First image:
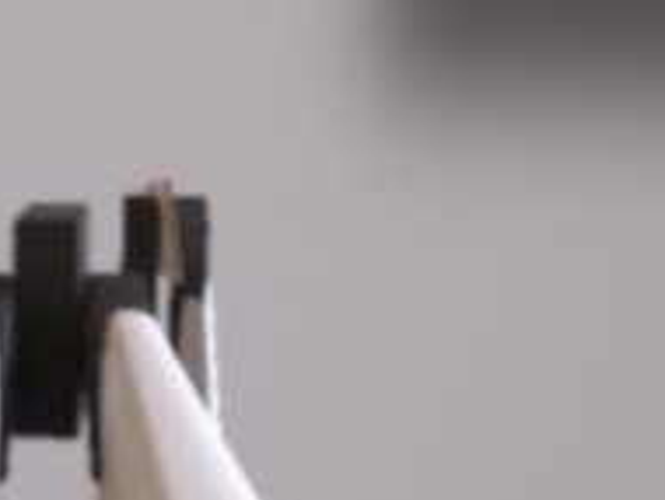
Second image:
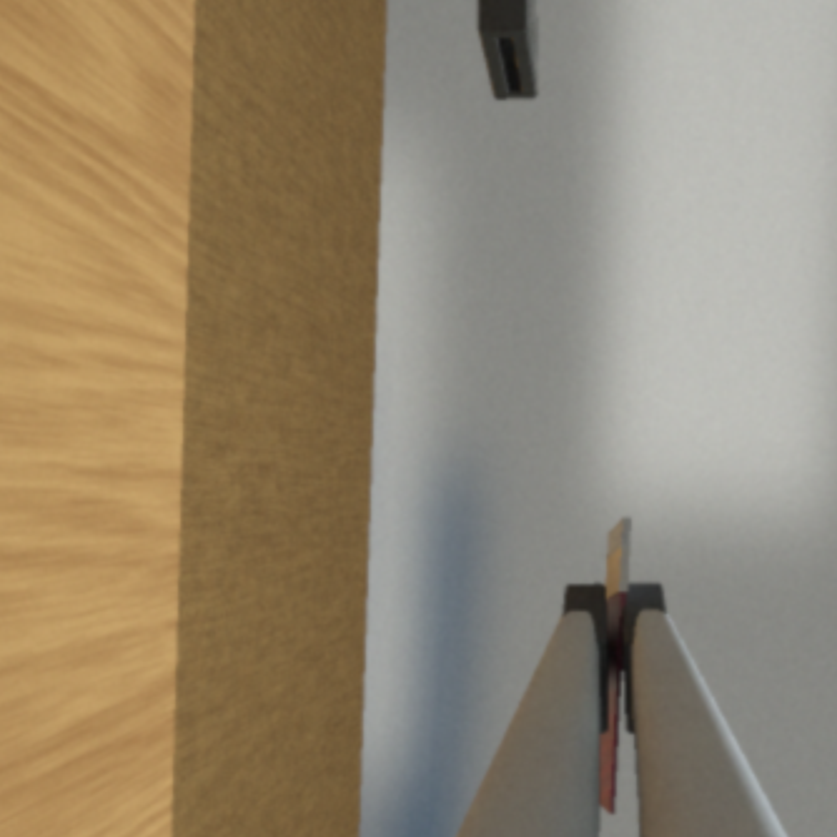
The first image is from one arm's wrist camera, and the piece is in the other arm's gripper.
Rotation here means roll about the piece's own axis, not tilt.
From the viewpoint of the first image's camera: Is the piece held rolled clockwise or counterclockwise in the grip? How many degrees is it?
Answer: Counterclockwise, 7°

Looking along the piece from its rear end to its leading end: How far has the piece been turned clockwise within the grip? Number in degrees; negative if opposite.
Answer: 7

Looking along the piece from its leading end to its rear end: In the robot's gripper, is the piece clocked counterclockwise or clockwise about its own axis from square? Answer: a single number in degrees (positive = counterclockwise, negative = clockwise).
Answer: 7

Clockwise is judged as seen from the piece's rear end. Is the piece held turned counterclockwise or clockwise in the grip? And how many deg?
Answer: Clockwise, 7°
